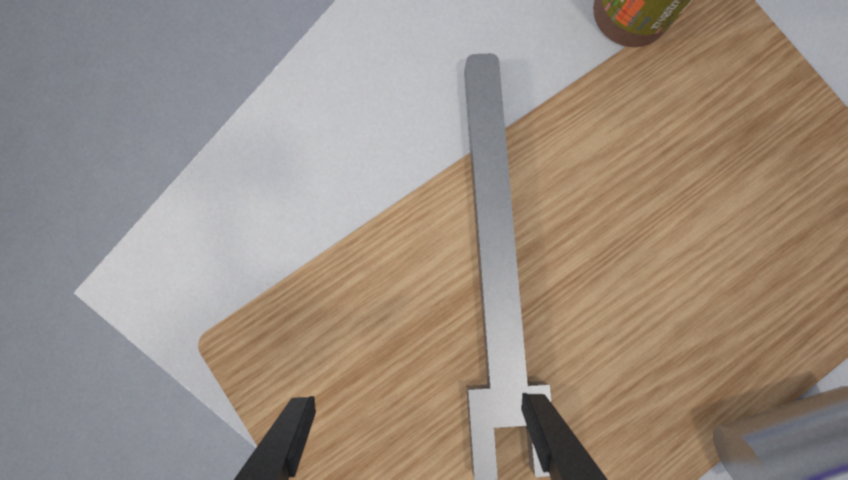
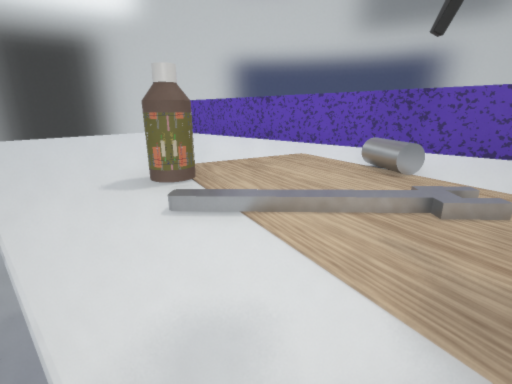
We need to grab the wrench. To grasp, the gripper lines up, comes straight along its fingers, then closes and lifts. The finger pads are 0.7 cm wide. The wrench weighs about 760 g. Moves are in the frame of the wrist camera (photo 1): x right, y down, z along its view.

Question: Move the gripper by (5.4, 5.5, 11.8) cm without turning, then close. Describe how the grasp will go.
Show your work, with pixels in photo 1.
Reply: Open fingertips: (450, 419) and (563, 417)
Their height above the table: 0.8 cm
Way in: clear.
The fingers overlap it by 0.7 cm from their tips.
Width at the pads: 5.0 cm
Once gripped, the pads press on it head-on.
Weight: about 760 g
Center of mass: (497, 271)
That's more twist than the pads can resist.
Answer: It swings in the fingers, since they grip too far from its center of mass.

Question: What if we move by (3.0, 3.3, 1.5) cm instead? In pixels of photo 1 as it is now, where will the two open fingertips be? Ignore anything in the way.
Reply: (405, 475) and (591, 472)

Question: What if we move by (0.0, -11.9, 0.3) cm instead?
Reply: (317, 60) and (519, 60)
